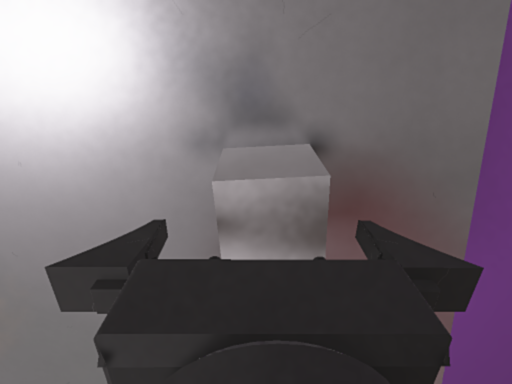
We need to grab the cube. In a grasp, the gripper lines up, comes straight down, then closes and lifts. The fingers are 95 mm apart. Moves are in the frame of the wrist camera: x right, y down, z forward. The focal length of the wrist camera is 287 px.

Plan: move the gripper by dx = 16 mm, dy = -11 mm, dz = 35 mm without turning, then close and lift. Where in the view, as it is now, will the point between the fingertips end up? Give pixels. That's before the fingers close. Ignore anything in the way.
(286, 203)

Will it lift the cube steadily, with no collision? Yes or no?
Yes

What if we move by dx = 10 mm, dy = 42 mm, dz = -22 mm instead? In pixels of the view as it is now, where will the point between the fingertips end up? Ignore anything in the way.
(286, 333)

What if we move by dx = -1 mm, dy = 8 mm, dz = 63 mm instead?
(259, 229)
